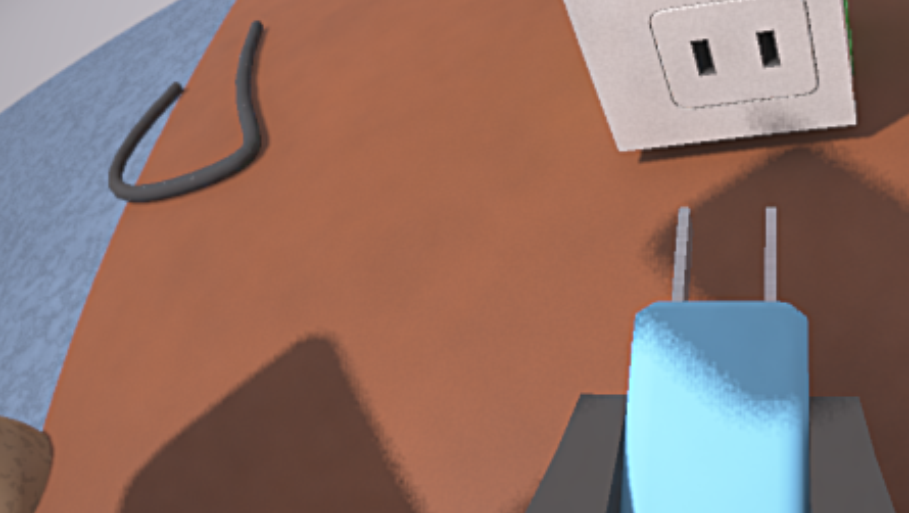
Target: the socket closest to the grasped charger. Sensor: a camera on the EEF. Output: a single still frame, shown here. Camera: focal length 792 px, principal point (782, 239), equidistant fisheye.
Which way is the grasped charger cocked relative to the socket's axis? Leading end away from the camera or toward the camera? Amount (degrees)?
Toward, 12°

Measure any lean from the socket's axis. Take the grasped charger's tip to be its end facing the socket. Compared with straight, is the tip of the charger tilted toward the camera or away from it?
The tip is tilted 12° toward the camera.
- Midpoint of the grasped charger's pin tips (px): (728, 217)
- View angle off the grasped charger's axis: 58°
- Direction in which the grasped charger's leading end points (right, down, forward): [0.00, -0.86, 0.52]

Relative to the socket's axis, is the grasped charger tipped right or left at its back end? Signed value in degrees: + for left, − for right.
-3

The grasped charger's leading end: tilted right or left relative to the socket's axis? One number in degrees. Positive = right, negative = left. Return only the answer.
-3
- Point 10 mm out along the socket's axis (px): (732, 83)
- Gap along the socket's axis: 44 mm
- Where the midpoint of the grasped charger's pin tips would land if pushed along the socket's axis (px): (745, 54)
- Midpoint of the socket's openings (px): (735, 53)

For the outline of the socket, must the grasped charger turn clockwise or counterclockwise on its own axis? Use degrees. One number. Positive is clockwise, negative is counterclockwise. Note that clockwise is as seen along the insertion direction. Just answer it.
-9

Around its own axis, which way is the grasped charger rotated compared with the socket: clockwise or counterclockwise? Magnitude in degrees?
Clockwise, 9°
